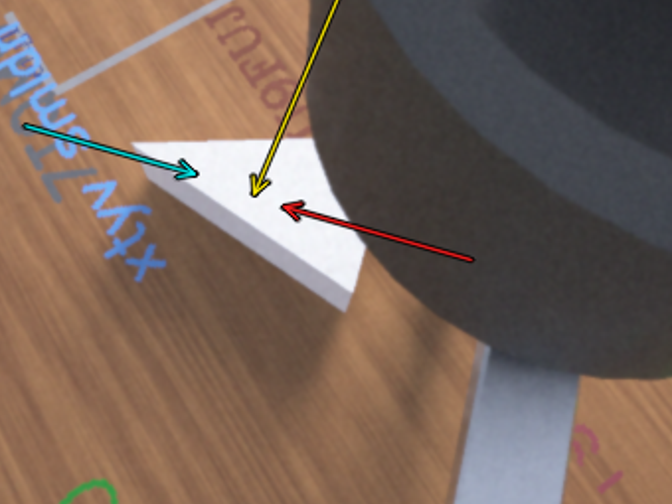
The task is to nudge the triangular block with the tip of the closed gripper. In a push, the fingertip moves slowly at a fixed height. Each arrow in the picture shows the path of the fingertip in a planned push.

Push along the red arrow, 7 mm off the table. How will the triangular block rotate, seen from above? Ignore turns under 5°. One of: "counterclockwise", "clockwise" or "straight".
straight

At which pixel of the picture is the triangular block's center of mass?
(291, 204)

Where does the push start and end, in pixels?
From (471, 260) to (284, 206)
